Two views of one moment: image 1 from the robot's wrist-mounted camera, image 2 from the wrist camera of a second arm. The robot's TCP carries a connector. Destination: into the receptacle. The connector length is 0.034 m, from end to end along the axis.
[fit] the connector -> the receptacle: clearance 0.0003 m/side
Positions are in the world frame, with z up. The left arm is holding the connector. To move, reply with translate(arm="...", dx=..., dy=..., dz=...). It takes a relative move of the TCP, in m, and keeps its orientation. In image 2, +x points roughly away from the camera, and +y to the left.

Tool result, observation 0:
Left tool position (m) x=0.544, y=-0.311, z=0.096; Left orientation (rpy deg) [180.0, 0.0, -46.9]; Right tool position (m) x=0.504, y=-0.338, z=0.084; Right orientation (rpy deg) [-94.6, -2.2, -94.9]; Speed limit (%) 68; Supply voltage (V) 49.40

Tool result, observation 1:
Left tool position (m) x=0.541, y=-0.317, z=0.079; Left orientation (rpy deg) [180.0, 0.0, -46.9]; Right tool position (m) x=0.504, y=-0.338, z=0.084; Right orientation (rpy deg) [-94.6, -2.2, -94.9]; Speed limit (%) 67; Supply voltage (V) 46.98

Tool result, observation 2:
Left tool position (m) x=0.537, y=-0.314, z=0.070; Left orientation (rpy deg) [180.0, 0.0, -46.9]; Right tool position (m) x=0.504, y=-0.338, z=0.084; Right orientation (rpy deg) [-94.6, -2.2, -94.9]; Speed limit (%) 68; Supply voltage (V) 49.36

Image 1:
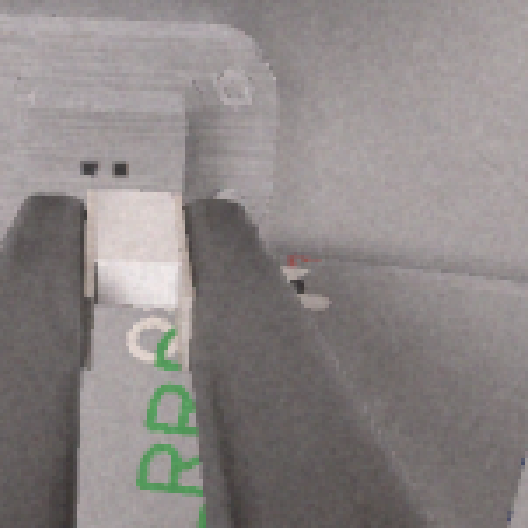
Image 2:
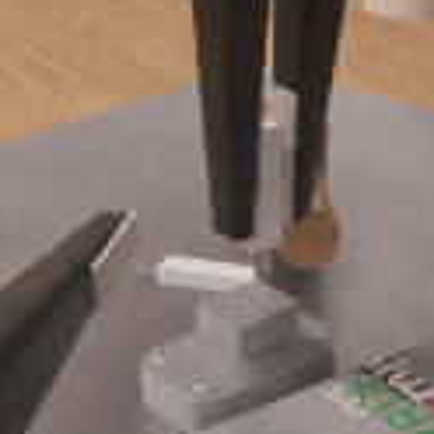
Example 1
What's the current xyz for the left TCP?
x=0.537, y=-0.314, z=0.070
